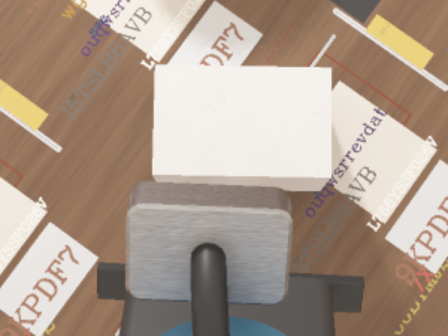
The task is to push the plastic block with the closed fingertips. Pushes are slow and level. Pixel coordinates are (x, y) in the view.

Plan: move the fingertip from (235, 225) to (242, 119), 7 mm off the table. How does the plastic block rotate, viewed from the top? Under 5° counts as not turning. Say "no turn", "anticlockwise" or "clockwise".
no turn
